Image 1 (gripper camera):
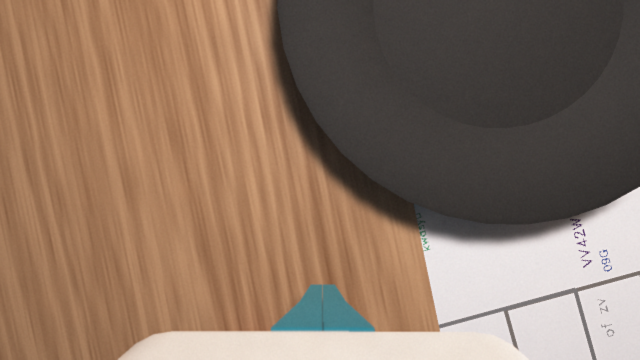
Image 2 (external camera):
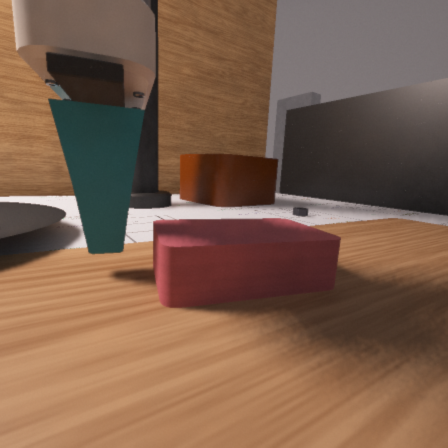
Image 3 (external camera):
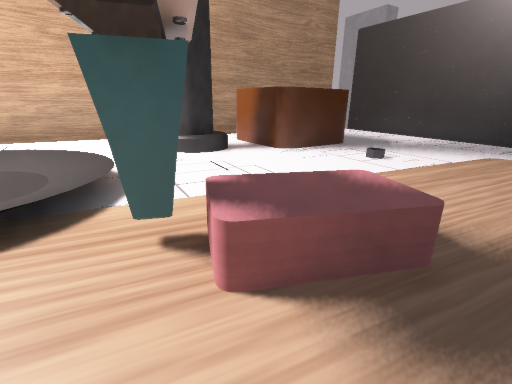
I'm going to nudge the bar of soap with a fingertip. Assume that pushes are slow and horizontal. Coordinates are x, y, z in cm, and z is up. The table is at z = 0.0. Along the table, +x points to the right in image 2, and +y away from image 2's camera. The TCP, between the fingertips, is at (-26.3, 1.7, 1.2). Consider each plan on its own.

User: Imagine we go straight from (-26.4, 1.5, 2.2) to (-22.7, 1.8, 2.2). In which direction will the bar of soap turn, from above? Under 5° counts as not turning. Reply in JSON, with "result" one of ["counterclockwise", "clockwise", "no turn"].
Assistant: {"result": "no turn"}

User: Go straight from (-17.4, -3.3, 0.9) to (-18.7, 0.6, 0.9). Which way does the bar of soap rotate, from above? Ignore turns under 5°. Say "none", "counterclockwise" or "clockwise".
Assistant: none

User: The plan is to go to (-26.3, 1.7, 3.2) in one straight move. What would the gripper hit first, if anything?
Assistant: Nothing

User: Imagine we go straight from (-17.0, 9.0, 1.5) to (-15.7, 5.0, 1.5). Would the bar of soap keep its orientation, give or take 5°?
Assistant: No.

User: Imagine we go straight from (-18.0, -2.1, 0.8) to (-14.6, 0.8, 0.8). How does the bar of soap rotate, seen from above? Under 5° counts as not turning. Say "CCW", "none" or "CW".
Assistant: CCW

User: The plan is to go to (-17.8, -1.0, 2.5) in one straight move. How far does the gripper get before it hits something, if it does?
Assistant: About 1.8 cm

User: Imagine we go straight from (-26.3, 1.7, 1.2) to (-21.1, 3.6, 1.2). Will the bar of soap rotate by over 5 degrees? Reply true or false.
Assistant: true

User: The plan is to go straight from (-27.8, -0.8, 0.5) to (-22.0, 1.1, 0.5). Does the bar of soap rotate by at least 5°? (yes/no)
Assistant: no

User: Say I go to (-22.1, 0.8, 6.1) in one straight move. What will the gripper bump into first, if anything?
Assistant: Nothing

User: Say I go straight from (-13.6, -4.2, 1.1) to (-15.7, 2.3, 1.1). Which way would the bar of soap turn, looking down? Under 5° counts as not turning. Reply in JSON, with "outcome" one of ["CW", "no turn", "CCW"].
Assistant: {"outcome": "CCW"}

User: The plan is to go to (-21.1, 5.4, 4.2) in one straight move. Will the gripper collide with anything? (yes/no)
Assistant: yes

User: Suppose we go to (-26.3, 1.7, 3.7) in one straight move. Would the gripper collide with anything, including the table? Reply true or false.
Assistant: false
